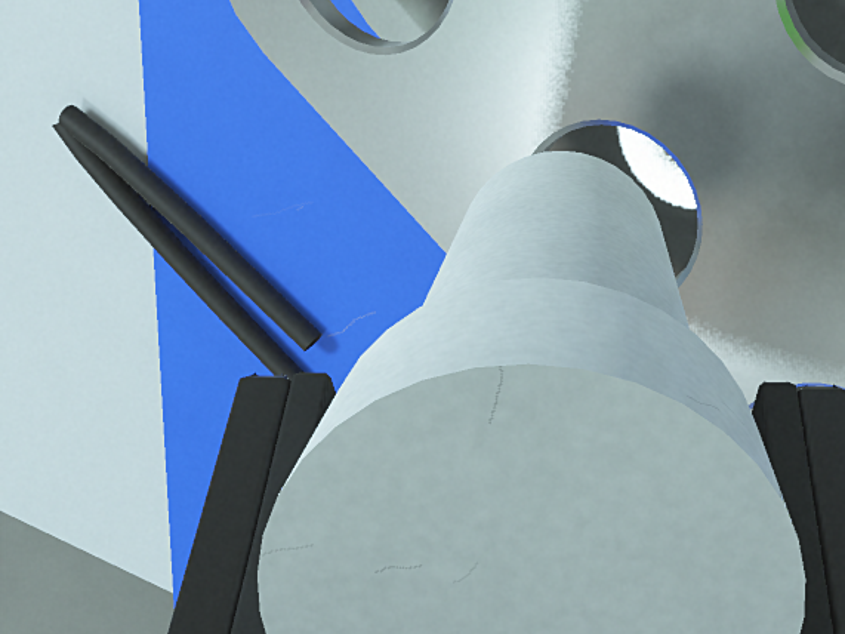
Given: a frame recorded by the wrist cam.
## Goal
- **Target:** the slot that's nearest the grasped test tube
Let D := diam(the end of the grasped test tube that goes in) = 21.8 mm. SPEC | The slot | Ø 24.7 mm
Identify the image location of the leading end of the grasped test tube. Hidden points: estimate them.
x=562, y=253
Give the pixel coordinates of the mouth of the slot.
x=606, y=221
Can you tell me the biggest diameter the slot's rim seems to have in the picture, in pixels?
187 px
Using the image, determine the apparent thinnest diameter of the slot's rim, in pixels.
166 px
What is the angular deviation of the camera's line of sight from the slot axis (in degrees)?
26°
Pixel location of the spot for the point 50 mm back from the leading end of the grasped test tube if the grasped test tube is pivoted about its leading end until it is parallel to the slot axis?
x=283, y=522
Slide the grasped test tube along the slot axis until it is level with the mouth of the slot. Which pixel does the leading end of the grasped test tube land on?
x=632, y=185
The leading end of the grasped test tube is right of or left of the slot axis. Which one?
Right
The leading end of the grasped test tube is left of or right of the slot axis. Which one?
Right
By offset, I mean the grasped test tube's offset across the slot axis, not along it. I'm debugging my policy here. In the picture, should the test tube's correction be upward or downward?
Downward
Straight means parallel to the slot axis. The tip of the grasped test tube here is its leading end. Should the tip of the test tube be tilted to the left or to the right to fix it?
The tip should be tilted to the right.
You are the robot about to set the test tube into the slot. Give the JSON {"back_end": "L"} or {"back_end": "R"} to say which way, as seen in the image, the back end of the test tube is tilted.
{"back_end": "R"}
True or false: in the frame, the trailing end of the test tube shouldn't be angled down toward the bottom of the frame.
False
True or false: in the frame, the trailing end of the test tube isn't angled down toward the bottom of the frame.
True
